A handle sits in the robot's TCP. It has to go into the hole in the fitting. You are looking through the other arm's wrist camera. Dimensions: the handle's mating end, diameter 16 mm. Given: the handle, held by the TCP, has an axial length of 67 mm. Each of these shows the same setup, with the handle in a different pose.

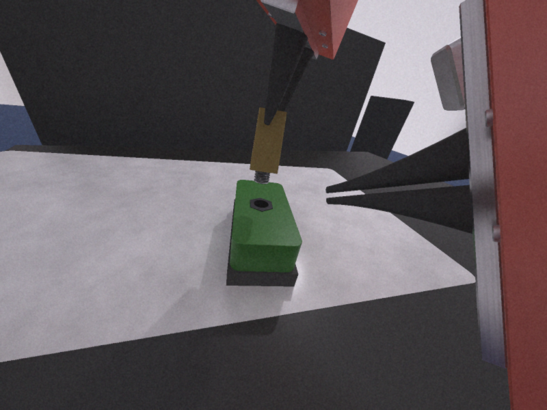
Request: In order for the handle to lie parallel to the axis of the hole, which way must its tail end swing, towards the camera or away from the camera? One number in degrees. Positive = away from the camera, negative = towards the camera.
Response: -6.4
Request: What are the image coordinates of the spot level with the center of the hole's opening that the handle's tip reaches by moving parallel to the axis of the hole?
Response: (257, 206)

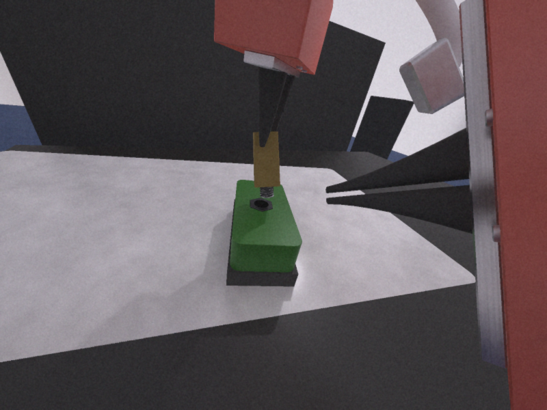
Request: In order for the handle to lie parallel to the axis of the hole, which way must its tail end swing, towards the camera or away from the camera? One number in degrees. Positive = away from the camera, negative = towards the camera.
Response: -10.8
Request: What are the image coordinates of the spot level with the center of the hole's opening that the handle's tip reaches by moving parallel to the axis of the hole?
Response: (265, 204)

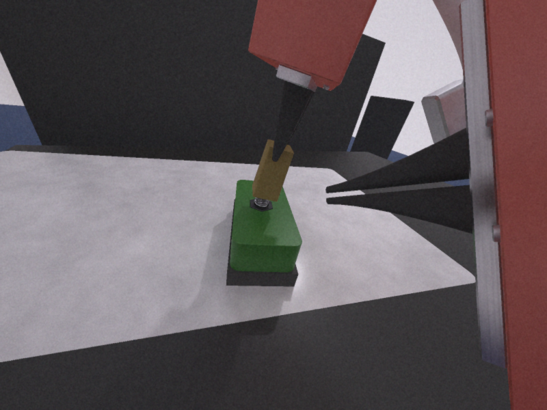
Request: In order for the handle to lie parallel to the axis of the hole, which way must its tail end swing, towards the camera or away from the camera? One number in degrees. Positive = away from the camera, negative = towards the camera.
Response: 1.9
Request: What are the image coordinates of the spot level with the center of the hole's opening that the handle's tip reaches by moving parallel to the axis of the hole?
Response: (260, 204)

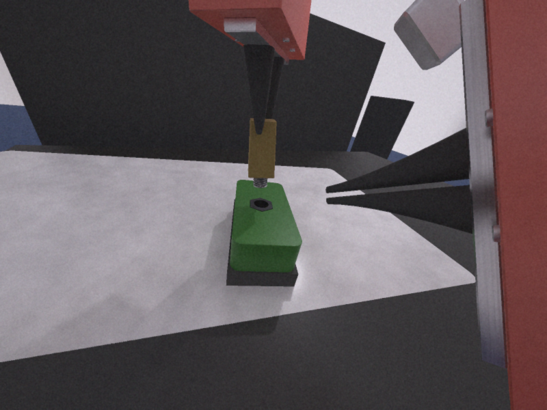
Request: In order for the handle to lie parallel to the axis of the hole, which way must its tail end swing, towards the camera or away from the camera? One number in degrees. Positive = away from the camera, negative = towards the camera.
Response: -1.5
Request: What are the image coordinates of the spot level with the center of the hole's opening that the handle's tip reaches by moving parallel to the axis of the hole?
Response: (257, 201)

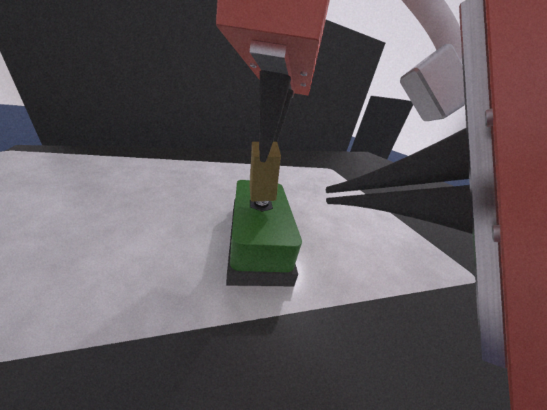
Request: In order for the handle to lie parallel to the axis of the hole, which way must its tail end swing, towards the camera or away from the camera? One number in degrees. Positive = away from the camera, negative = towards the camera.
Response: 17.7
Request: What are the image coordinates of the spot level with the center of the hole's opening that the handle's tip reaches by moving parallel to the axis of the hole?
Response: (261, 203)

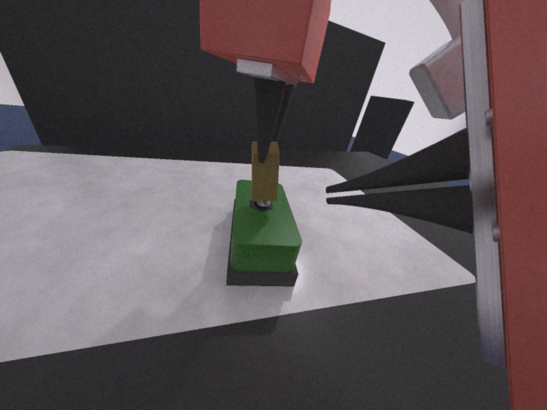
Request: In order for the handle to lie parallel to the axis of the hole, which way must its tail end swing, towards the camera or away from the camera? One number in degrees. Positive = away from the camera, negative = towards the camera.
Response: 12.3
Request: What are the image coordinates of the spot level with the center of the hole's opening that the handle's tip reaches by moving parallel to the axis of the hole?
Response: (263, 204)

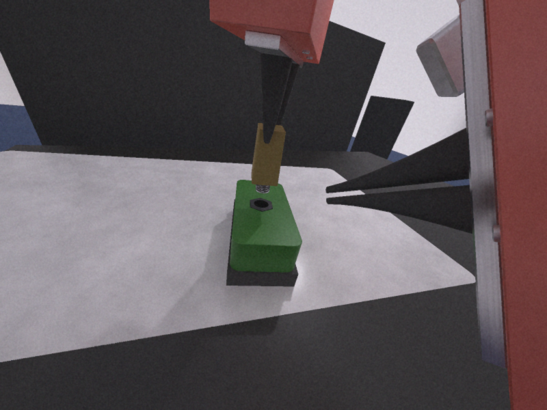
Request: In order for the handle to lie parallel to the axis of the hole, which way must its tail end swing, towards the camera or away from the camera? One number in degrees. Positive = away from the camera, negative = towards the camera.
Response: 4.1
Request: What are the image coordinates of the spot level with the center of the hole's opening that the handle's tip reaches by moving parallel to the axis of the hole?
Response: (260, 202)

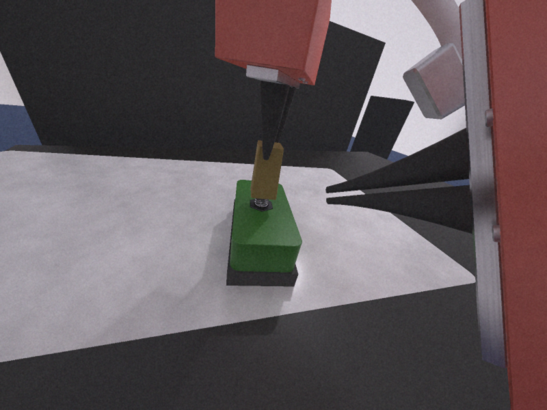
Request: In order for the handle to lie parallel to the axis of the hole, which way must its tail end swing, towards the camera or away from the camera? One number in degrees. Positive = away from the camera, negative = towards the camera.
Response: 0.0
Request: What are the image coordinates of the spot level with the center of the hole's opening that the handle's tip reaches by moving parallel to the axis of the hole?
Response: (261, 203)
